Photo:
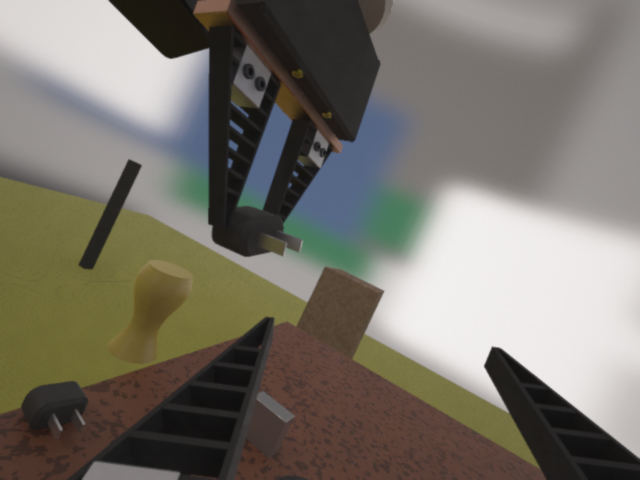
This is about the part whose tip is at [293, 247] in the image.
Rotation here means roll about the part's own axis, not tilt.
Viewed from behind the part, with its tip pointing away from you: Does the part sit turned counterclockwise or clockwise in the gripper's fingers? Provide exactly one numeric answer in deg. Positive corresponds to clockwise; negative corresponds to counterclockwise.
18

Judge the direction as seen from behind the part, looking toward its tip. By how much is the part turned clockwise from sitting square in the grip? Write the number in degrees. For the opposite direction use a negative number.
18

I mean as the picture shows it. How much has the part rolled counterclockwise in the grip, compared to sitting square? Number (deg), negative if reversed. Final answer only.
18

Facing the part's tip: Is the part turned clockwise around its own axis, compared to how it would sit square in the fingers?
No
